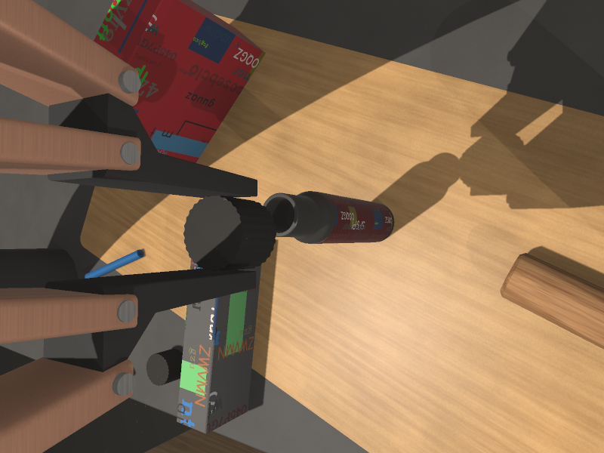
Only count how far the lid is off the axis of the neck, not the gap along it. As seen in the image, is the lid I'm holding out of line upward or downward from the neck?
downward

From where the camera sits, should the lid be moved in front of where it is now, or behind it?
behind

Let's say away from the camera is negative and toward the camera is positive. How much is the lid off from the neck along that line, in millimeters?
+7.0 mm

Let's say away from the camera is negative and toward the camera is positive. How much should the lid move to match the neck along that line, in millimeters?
-7.0 mm
